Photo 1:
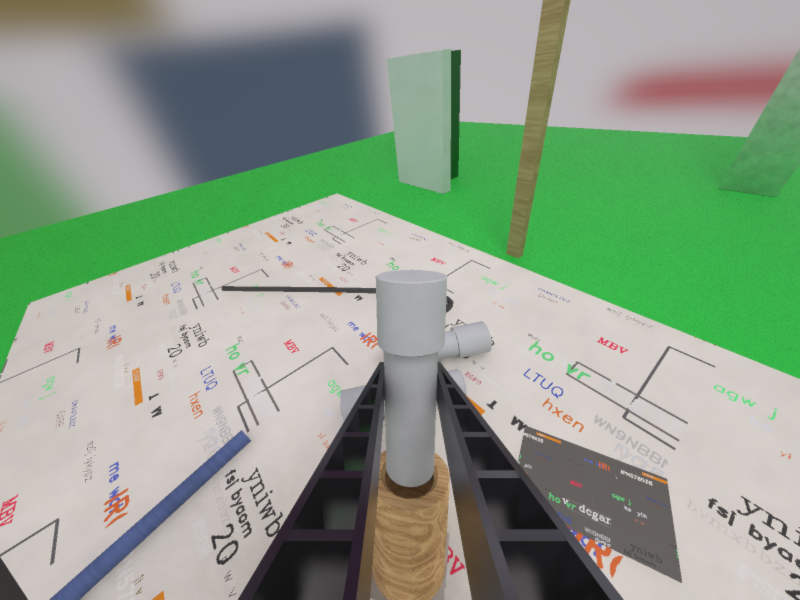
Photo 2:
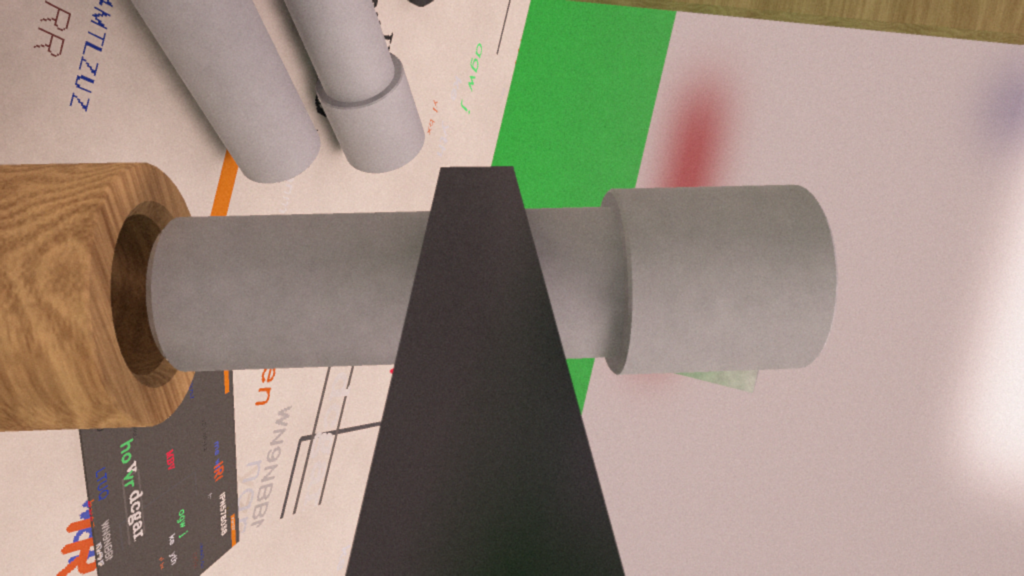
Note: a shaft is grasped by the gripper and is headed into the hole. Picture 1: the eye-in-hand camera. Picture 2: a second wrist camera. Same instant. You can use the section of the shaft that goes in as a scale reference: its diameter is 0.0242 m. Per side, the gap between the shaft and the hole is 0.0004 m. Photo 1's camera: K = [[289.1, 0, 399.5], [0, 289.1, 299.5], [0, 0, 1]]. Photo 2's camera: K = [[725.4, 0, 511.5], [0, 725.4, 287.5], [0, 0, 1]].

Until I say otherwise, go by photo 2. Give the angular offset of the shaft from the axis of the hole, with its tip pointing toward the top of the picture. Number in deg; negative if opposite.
0

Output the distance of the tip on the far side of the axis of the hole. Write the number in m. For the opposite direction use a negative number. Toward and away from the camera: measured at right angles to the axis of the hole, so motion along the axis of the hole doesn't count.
0.0004
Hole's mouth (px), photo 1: x=409, y=472
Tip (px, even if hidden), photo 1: x=410, y=468
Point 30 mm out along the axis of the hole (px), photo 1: x=409, y=422
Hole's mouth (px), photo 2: x=157, y=294
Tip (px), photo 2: x=177, y=294
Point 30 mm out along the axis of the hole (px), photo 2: x=351, y=289
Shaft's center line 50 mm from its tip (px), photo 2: x=495, y=285
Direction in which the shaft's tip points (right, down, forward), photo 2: [-1.00, 0.03, -0.05]
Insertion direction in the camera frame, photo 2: [-1.00, 0.03, -0.05]
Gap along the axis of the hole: 0.0029 m
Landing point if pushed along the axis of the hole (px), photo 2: x=158, y=295
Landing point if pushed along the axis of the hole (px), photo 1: x=410, y=472

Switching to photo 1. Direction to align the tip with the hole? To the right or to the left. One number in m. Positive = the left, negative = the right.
0.0004

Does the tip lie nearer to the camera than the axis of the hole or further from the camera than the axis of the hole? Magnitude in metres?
Further, 0.0002 m

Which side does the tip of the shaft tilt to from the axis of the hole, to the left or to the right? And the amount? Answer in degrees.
0°

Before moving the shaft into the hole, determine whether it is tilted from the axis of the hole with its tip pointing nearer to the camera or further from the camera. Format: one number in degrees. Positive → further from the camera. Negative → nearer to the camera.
0

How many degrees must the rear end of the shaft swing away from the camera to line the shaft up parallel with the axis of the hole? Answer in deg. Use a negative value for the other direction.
0
